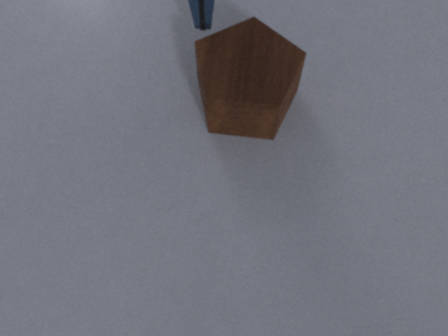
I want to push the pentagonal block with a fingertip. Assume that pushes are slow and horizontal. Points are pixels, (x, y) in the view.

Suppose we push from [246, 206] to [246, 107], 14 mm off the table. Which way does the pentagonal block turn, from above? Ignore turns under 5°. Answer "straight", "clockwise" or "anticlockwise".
straight
